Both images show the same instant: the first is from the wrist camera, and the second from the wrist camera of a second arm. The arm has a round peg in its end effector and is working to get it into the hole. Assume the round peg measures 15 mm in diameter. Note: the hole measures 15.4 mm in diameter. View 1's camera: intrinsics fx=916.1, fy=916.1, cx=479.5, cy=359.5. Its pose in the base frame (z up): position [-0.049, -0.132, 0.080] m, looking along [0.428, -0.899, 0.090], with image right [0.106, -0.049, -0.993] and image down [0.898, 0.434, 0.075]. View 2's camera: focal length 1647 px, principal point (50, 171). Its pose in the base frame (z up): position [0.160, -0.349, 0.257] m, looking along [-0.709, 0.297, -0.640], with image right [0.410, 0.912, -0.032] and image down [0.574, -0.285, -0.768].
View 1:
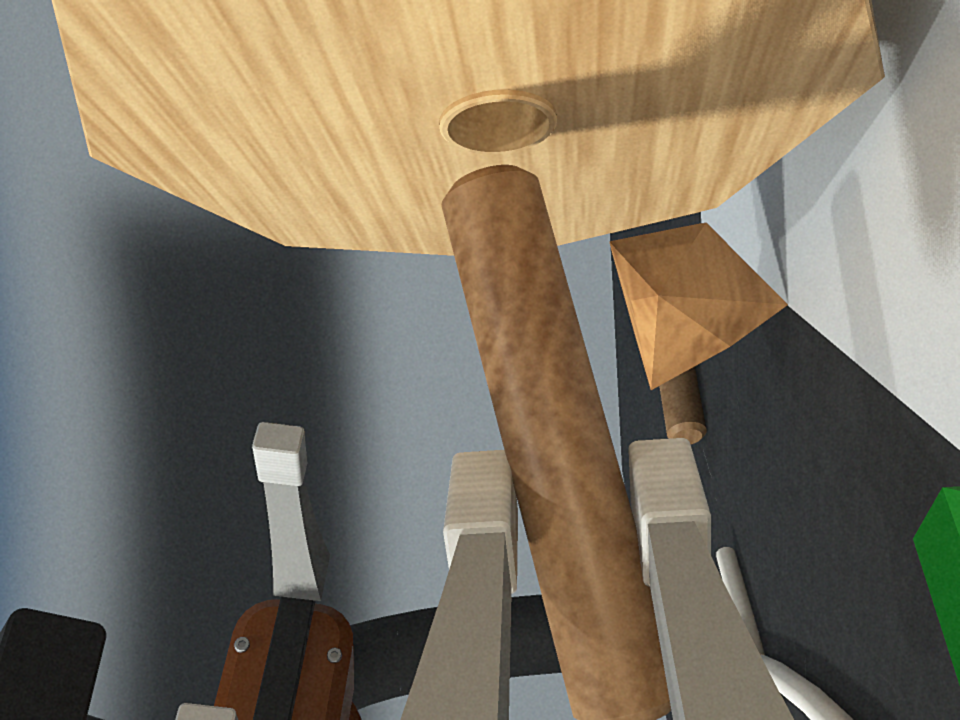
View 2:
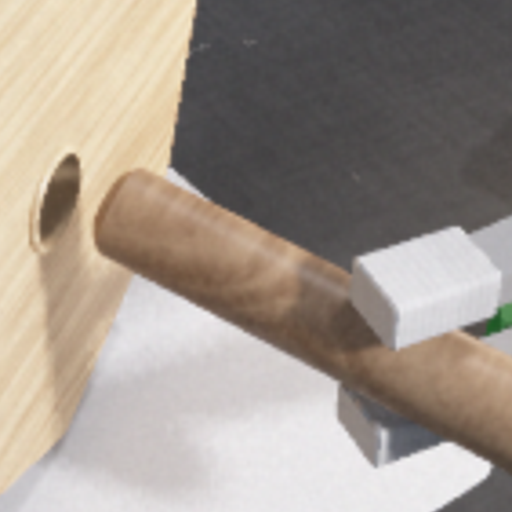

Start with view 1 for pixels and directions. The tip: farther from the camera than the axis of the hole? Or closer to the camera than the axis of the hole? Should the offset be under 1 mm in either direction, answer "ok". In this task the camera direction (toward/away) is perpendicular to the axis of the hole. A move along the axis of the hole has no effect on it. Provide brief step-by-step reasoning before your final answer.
View 1: tip at (486, 181), hole at (498, 128)
View 2: tip at (109, 204), hole at (60, 200)
Let g be the gap along the axis, d the offset away from view 1's camera, and s the offset to the right in view 1
s ≈ -2.2 mm
In view 1 it looks 7.6 mm out along the axis: 0.88 g + 0.48 d = 7.6
In view 2 it looks 7.5 mm out along the axis: 0.94 g - 0.26 d + 0.22 s = 7.5
Solving: g = 8.5 mm, d = 0.2 mm
Final answer: ok
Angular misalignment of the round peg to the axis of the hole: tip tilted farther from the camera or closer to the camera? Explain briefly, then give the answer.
If it were straight, the round peg would be seen about 65° from end-on
It's seen about 69° from end-on
Its rear end leans 69 - 65 = 4° farther from the camera, so its tip points closer to the camera
Final answer: Closer
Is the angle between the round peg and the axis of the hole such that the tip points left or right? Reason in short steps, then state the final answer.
Tip at (486, 181)
50 mm back along its center line: (575, 510)
If it were straight, that would be at (506, 520)
The difference has a component of 70.7 px right
At about 7.29 px/mm, that's 70.7 / 7.29 = 9.7 mm
Its rear end leans asin(9.7 / 50) = 11° that way, so its tip points left
Final answer: Left
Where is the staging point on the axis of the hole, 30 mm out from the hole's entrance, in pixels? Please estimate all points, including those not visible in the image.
(509, 317)
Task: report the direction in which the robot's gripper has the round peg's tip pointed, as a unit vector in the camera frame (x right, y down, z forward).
[-0.25, -0.95, 0.19]
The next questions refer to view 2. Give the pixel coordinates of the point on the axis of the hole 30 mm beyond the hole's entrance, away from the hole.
(239, 253)
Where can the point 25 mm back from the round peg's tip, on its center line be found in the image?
(252, 279)
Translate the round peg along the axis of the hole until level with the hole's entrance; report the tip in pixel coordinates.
(59, 190)
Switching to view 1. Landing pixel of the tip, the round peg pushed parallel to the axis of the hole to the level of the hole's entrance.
(483, 129)
